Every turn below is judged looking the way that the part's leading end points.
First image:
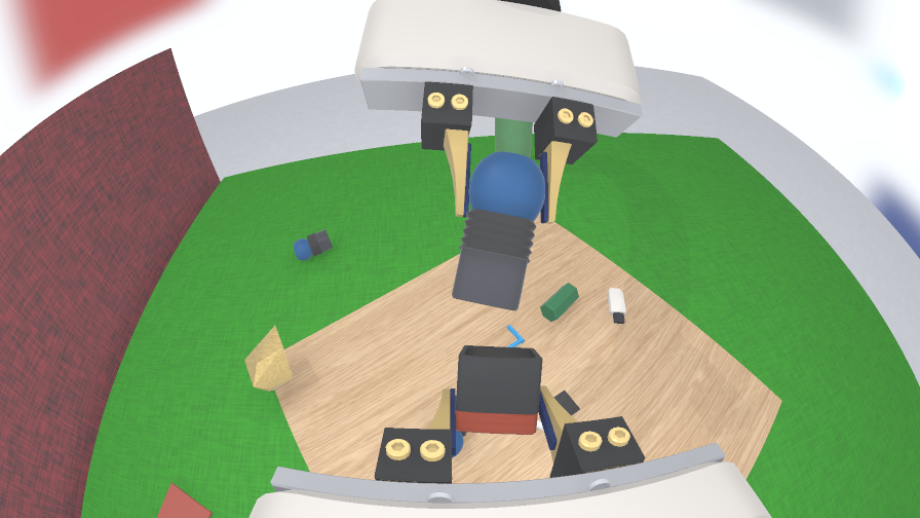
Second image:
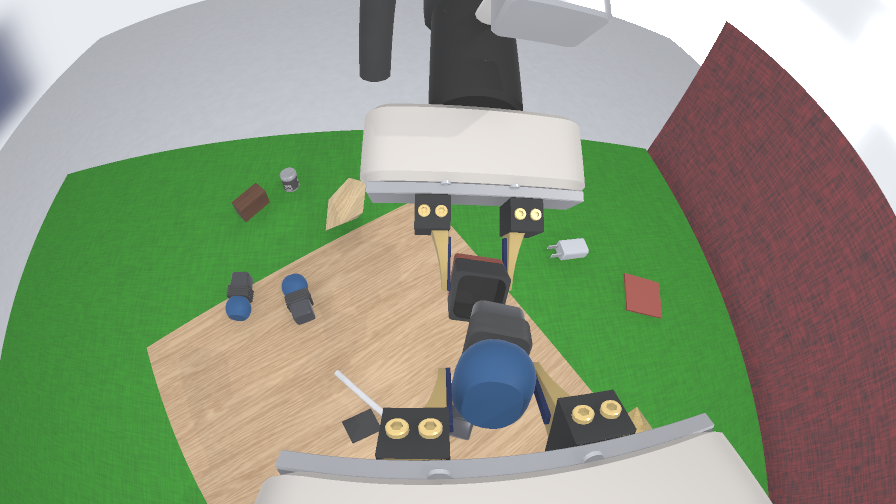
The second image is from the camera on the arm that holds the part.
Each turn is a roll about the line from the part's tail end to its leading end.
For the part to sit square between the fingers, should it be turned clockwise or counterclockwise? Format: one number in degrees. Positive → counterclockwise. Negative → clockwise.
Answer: 11
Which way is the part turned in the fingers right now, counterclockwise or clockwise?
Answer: Clockwise
